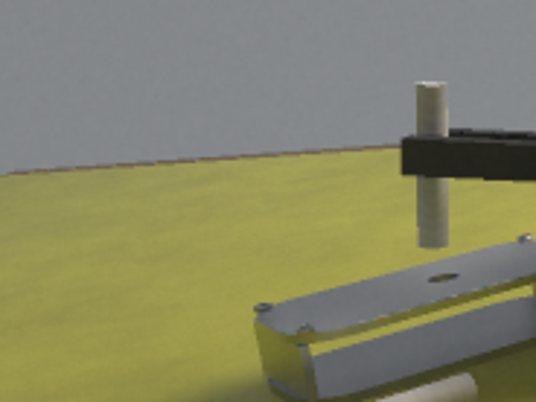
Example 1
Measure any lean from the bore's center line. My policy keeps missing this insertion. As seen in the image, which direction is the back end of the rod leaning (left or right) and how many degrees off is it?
Right, 9 degrees
